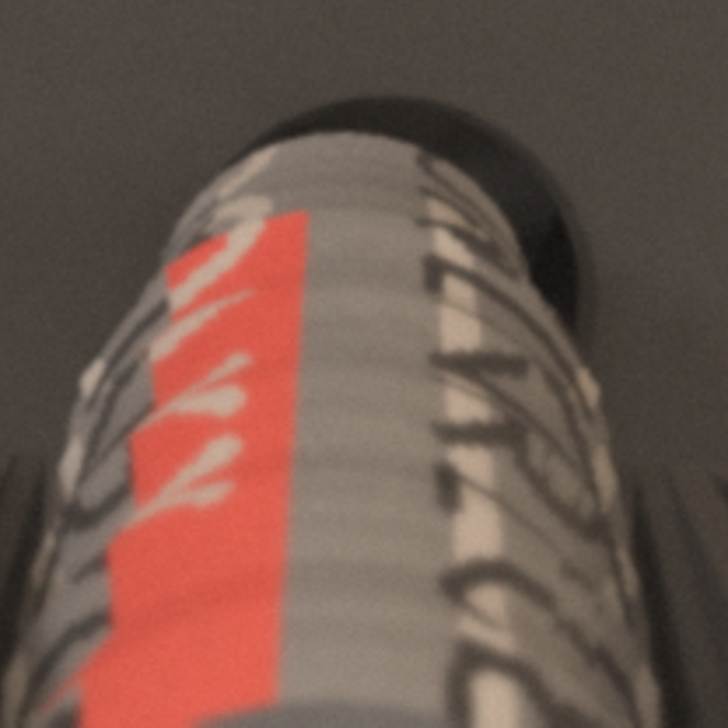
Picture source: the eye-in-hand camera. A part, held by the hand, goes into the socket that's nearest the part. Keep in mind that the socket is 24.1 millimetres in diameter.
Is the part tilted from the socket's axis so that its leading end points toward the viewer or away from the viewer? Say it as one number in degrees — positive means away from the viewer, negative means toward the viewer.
0
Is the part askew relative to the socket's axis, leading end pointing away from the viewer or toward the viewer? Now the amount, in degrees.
0°
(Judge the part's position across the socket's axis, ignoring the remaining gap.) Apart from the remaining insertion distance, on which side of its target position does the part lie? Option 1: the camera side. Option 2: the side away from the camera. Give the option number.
1
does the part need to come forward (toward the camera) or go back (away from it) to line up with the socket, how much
back, 0.9 mm
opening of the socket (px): x=385, y=302
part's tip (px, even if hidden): x=343, y=309
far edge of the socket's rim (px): x=383, y=489
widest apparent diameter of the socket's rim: 391 px
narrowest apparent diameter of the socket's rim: 374 px
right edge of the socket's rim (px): x=580, y=302
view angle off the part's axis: 27°
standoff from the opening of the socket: 2.9 mm
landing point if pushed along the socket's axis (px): x=343, y=287
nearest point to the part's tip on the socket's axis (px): x=385, y=325
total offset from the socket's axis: 2.7 mm
